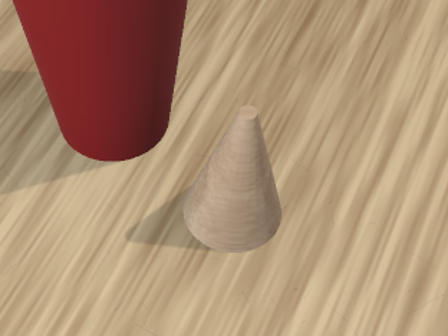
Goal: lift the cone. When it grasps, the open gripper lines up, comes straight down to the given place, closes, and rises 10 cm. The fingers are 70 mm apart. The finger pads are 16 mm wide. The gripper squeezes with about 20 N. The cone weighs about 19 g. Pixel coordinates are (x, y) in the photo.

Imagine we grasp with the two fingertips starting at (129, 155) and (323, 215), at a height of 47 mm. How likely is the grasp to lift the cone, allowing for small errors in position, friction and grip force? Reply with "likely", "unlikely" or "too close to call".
unlikely
